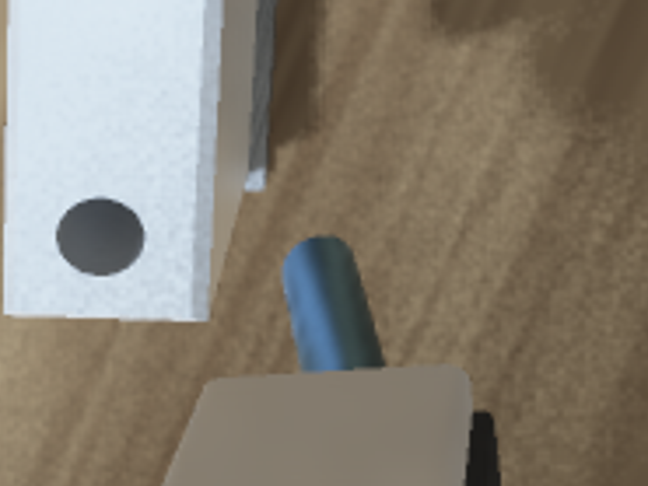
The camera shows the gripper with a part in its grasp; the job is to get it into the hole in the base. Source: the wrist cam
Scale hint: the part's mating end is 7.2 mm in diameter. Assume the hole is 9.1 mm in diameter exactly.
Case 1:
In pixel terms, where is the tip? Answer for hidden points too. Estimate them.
[318, 269]

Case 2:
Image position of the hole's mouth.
[100, 237]

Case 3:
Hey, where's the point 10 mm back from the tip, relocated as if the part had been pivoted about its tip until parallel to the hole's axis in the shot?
[307, 334]

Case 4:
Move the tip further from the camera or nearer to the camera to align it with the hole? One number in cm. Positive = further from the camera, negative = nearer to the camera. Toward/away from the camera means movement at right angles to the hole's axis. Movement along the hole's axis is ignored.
0.9

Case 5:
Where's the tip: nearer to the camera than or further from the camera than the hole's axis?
nearer

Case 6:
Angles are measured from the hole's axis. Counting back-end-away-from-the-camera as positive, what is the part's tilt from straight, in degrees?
-5 degrees

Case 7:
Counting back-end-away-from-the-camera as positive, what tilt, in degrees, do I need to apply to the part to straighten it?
5 degrees

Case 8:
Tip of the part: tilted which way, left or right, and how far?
13° to the left

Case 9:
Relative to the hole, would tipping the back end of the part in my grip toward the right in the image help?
No

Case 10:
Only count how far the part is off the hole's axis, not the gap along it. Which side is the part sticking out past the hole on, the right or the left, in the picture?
right
